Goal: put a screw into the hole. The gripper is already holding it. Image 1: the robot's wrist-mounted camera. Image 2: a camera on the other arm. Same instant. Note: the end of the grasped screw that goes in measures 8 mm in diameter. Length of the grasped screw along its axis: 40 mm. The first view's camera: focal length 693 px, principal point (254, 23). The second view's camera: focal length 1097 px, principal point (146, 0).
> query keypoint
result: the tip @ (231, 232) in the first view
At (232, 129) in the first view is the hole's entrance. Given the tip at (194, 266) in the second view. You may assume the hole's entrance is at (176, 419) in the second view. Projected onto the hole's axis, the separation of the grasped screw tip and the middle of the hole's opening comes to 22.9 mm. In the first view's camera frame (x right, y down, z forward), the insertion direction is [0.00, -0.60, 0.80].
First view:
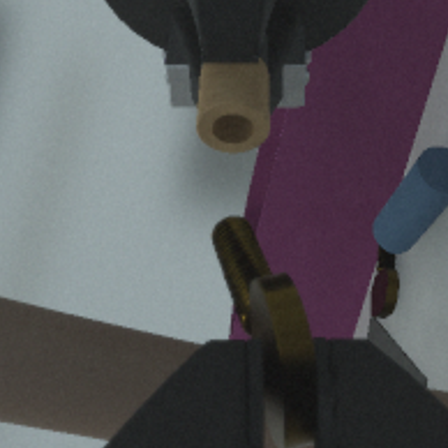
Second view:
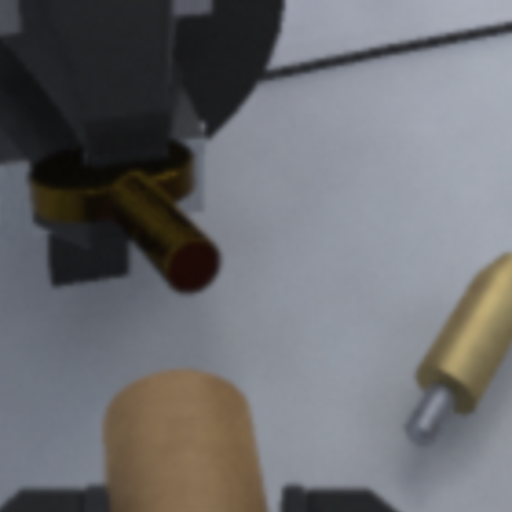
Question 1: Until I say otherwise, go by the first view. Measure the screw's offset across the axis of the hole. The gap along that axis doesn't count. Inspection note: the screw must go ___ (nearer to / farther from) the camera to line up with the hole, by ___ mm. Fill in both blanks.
Nearer to, 4.2 mm

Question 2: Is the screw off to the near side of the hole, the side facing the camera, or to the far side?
far

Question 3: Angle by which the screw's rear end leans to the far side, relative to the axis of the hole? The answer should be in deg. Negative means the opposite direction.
-18.2

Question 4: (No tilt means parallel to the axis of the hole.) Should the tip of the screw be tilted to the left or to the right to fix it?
The tip should be tilted to the right.

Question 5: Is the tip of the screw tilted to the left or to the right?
The tip is tilted to the left.

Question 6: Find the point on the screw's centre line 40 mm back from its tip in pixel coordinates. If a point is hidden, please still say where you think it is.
(300, 407)

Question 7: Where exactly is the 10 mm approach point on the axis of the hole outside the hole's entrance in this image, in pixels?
(231, 165)

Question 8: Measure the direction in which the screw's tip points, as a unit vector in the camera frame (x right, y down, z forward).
[-0.27, -0.32, 0.91]

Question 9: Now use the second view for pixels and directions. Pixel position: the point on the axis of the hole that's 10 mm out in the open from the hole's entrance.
(169, 347)

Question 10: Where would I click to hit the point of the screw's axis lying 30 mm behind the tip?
(116, 180)

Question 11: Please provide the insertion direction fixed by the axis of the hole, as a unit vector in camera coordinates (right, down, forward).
[0.06, 0.49, -0.87]

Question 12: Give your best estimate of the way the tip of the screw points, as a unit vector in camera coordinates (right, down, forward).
[0.35, 0.21, -0.91]

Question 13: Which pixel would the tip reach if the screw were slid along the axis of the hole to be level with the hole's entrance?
(215, 417)

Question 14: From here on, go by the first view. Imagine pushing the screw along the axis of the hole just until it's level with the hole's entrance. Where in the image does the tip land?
(233, 142)

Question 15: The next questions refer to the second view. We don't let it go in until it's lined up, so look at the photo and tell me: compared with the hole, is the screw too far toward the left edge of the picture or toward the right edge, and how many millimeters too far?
Toward the right edge, 4.1 mm

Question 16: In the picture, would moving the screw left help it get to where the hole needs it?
Yes
